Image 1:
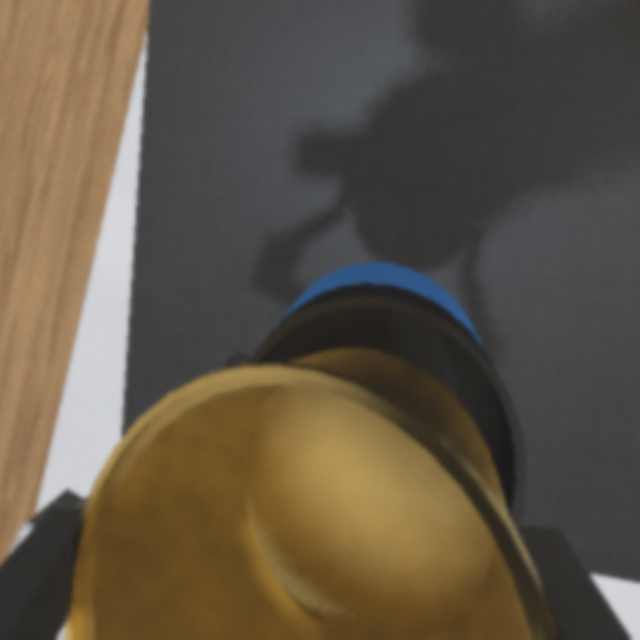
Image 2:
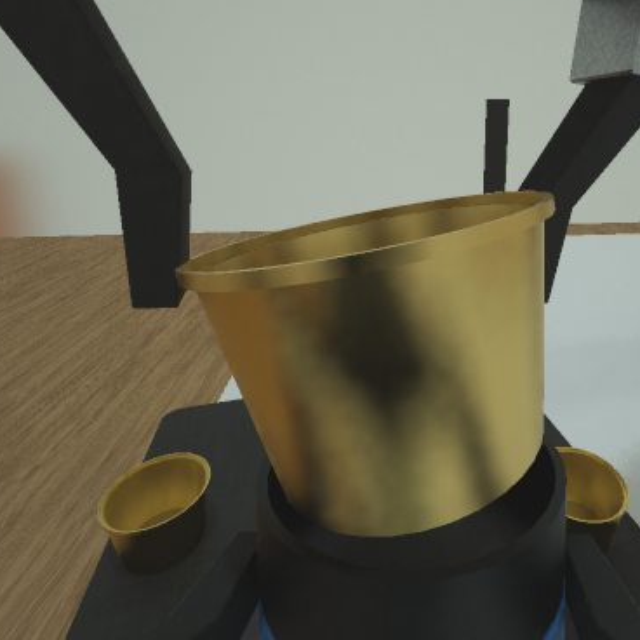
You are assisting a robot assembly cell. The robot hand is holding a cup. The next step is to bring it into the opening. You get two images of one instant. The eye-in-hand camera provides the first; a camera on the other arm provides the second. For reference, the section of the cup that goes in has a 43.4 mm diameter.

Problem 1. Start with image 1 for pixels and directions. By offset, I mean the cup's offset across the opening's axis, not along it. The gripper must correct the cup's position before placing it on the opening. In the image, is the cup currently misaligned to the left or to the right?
To the left

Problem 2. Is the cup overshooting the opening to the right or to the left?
left

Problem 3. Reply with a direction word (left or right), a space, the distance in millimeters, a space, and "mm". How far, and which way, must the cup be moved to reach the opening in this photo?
right 0.7 mm

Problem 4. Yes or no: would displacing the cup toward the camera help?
Yes

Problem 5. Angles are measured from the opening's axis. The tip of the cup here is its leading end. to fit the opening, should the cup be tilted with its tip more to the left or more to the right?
left
